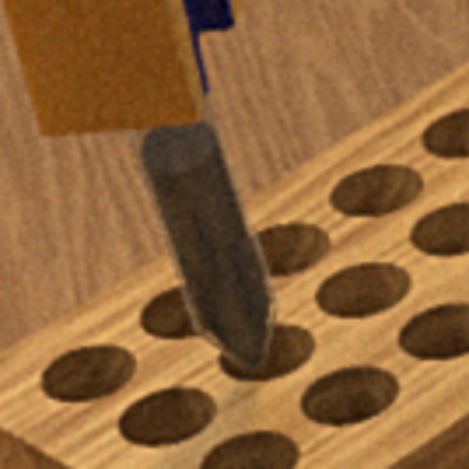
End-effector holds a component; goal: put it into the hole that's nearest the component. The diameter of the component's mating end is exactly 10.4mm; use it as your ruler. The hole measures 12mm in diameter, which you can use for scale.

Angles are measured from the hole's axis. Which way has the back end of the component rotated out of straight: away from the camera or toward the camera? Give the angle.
Toward the camera, 11°
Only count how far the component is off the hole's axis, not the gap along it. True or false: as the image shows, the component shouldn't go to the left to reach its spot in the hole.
True
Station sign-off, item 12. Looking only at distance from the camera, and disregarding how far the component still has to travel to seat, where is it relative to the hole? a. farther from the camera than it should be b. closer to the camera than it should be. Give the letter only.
b
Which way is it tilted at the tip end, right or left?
right
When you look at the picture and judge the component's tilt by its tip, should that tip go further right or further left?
The tip should go further left.
